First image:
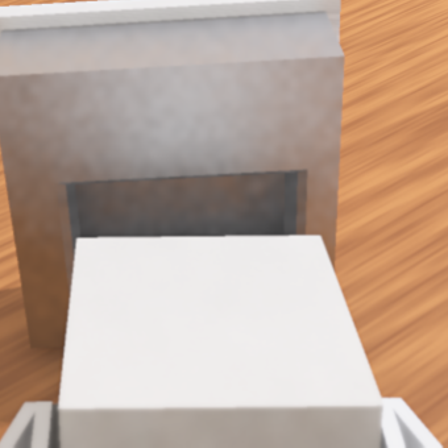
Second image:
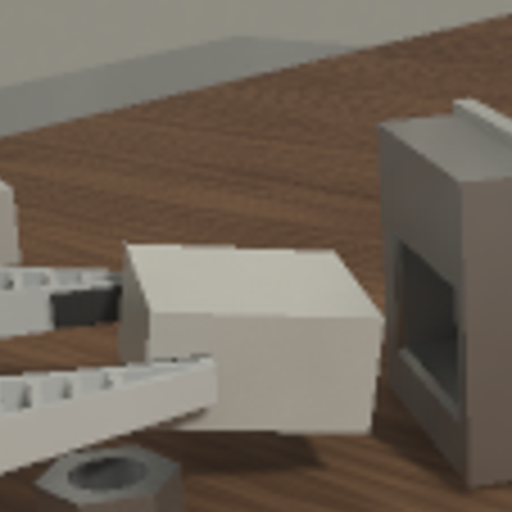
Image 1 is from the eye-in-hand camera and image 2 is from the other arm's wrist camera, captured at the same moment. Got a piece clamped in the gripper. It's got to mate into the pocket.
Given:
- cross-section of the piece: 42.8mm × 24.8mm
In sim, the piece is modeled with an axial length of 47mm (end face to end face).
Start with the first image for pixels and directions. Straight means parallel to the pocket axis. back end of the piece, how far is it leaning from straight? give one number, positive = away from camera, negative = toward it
-9°
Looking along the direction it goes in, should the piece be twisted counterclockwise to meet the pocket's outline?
Yes.
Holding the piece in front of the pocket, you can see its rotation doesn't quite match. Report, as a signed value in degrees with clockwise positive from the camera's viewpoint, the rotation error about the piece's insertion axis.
+3 degrees
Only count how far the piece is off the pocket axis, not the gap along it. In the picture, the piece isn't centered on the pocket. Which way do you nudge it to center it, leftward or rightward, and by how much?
Leftward, 1.6 mm
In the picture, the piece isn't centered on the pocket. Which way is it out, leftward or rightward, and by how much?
Rightward, 1.6 mm
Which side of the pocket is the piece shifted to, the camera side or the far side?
The far side, 0.8 mm.
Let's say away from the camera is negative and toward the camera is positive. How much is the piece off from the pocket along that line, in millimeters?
-0.8 mm
